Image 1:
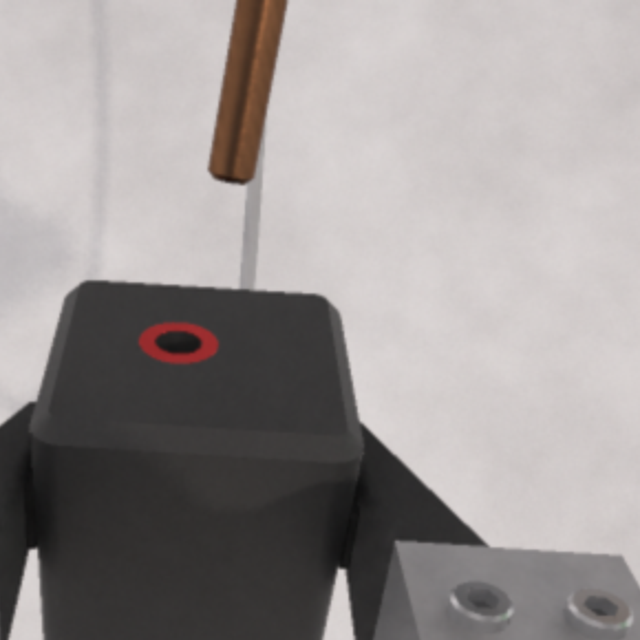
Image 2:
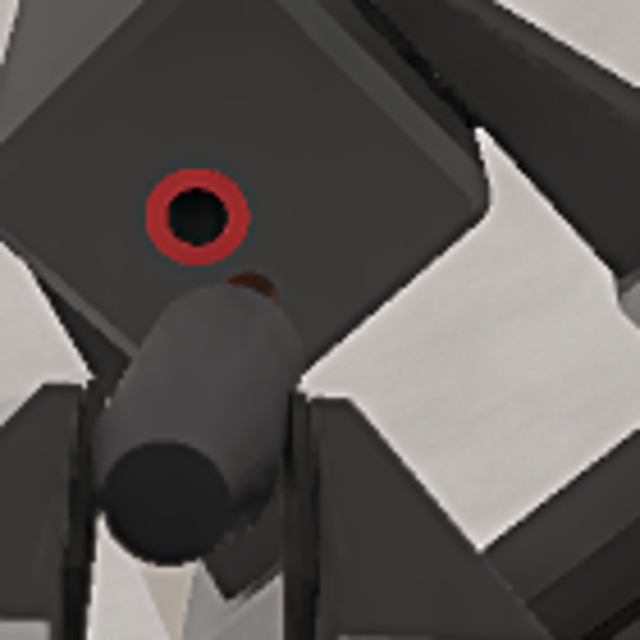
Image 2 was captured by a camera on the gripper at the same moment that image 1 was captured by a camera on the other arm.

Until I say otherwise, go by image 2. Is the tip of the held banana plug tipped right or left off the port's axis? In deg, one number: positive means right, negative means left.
5
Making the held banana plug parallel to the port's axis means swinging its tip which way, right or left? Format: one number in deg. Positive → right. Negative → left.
-5
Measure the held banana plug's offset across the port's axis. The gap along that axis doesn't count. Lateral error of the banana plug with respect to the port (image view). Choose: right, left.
Right
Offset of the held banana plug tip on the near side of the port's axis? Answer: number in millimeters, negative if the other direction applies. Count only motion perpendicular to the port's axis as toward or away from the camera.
1.2
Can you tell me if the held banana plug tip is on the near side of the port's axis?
Yes
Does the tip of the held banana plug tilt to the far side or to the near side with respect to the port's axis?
Far side
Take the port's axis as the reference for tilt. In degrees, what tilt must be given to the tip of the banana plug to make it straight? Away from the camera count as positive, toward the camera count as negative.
-14°
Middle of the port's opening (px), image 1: (178, 342)
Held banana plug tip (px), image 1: (229, 181)
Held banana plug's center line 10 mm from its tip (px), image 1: (253, 50)
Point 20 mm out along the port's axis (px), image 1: (190, 129)
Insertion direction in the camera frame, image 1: [-0.05, 0.76, 0.65]
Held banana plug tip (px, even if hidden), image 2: (250, 300)
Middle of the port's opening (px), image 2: (196, 216)
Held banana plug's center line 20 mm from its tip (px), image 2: (221, 370)
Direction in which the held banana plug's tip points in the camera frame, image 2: [0.11, -0.33, 0.94]
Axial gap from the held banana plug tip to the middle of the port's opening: 16.6 mm
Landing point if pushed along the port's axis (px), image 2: (248, 201)
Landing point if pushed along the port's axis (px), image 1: (215, 354)
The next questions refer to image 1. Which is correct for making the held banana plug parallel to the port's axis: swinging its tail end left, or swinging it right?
Left
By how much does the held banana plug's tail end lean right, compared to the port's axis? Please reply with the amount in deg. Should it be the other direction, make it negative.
6
